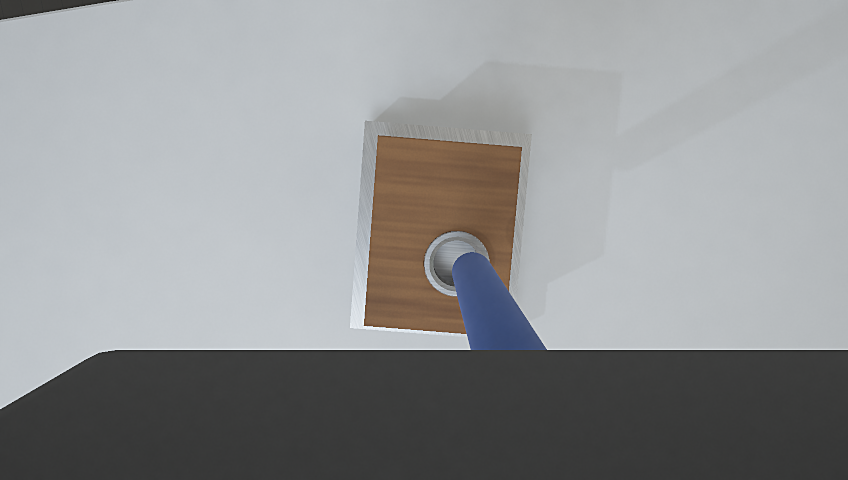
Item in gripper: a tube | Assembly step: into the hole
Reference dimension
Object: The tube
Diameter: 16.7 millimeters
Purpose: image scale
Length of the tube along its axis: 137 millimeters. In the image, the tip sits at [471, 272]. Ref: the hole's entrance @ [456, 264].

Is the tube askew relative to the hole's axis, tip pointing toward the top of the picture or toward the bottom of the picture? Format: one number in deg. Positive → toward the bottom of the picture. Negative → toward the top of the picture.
-3.1
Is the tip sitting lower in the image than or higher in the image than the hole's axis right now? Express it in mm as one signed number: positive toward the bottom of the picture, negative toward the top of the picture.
0.9
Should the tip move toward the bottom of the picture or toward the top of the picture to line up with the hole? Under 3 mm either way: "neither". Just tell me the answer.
neither
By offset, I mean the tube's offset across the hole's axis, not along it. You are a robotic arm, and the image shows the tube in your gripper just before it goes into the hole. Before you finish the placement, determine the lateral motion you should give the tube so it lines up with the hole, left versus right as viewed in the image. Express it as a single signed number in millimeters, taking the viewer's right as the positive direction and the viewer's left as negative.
-5.2 mm
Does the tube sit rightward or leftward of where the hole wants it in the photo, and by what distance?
Rightward, 5.2 mm
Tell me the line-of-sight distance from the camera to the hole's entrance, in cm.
26.6 cm
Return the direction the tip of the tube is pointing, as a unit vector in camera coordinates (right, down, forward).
[0.00, -0.13, 0.99]
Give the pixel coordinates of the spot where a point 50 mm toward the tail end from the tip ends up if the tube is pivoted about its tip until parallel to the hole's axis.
[484, 291]
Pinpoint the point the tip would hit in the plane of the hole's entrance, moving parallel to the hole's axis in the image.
[468, 266]
